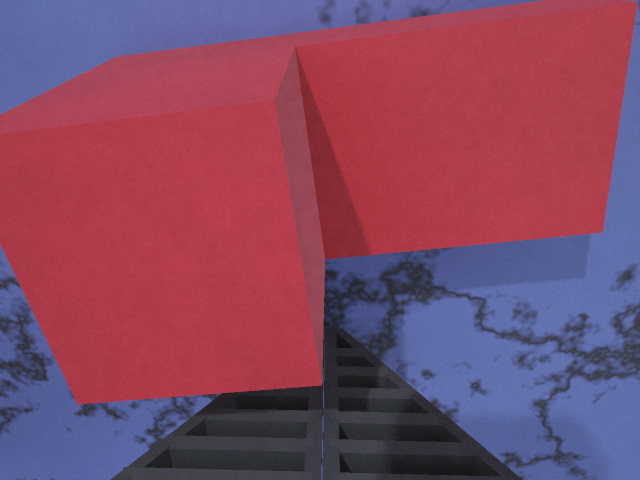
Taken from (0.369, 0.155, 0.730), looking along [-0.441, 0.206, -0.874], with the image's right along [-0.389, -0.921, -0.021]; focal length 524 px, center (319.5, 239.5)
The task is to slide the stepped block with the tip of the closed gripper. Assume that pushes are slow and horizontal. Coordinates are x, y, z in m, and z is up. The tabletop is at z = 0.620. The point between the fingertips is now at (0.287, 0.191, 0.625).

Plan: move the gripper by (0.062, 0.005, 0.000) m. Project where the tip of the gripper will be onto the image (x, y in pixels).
(187, 140)

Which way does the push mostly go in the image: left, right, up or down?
up

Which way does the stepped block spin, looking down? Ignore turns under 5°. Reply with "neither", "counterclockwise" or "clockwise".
clockwise

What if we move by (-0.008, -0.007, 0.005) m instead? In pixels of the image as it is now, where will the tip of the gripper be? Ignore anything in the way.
(360, 375)

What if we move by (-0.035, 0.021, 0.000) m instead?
(304, 454)

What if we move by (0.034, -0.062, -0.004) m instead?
(535, 136)

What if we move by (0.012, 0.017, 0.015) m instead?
(237, 375)
